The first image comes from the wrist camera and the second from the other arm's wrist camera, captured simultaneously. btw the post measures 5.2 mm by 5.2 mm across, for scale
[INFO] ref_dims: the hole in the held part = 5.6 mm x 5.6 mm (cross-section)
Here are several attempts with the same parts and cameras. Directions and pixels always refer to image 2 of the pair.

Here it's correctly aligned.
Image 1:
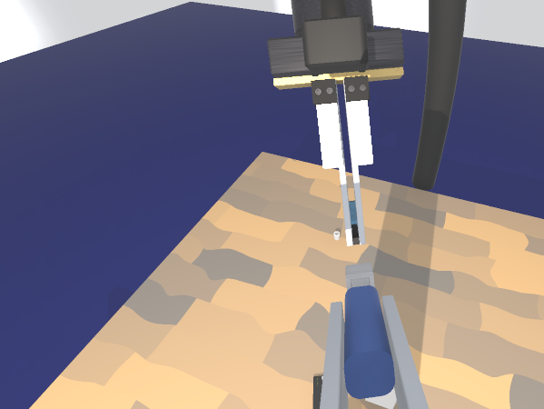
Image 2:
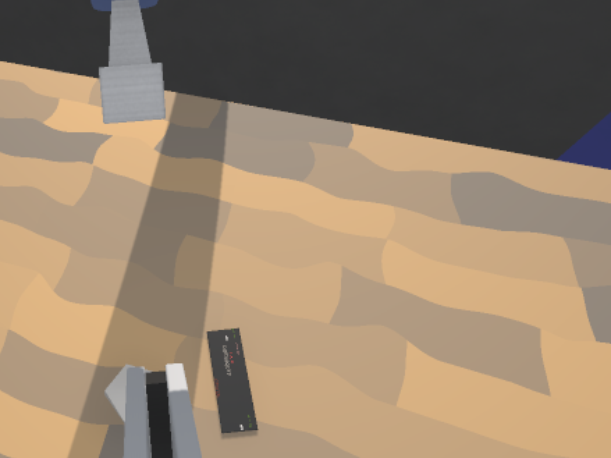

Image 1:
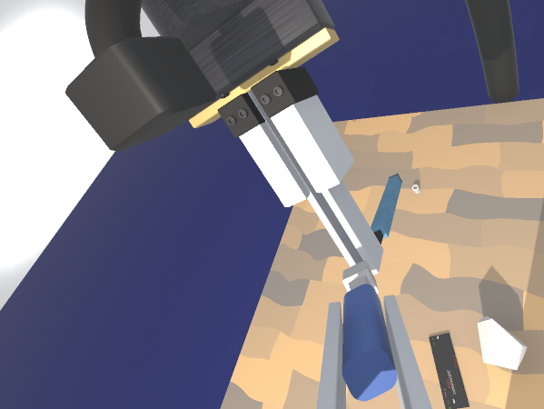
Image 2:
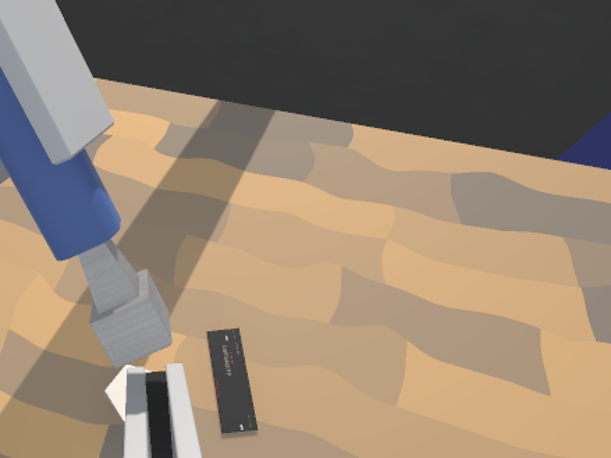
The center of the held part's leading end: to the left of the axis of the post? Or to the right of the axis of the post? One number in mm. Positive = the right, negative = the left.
-2.2

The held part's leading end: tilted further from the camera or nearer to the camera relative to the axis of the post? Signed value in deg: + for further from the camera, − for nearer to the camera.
6.9

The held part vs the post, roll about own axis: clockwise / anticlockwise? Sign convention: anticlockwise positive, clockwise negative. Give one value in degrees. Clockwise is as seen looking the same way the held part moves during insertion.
-2.4

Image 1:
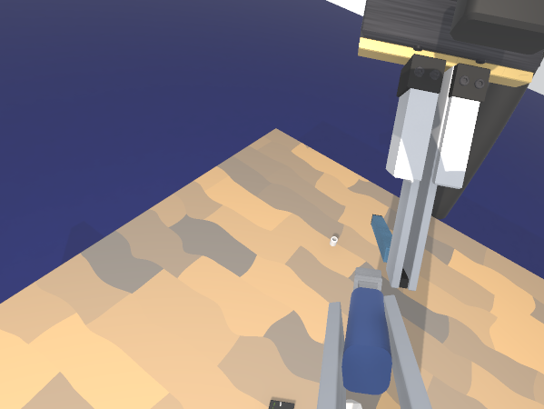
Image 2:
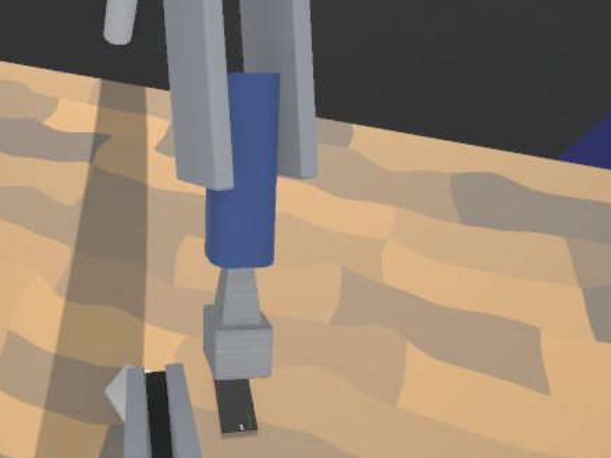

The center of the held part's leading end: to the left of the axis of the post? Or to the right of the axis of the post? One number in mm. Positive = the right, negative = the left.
20.1

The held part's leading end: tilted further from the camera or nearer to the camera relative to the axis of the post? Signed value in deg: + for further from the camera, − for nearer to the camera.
2.1

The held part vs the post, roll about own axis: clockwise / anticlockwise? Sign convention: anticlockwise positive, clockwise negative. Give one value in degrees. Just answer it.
3.6

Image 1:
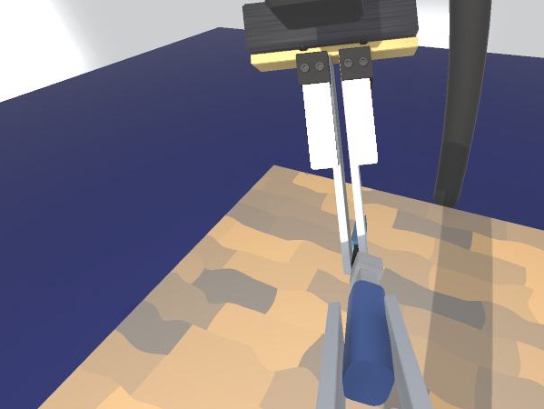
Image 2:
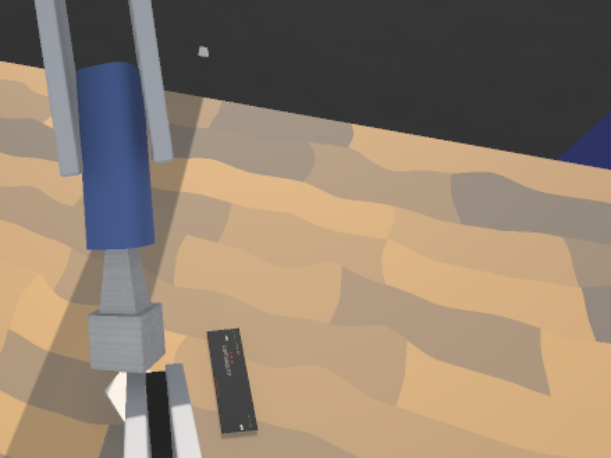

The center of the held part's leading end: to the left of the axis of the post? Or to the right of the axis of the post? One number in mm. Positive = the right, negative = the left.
-6.1

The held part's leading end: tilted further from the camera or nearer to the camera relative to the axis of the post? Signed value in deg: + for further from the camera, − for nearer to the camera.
-10.4

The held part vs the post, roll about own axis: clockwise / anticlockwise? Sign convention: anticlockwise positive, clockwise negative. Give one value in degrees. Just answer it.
-24.6

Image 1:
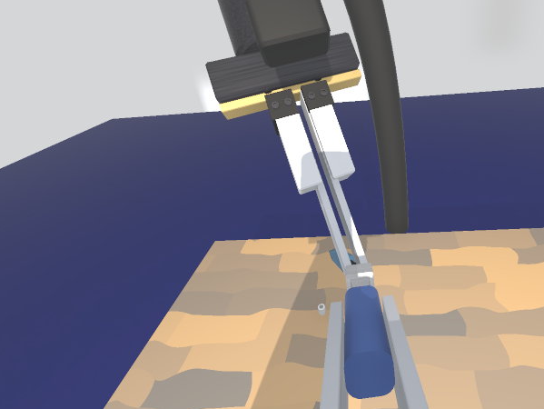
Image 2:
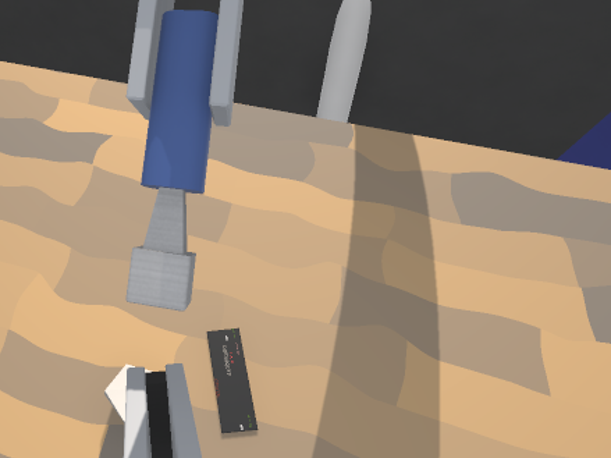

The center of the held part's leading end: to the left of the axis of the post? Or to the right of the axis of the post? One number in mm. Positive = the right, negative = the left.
2.4

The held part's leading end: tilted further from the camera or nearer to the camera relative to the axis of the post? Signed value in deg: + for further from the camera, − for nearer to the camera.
-12.1

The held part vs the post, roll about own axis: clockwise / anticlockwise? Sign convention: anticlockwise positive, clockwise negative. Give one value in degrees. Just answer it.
-13.2
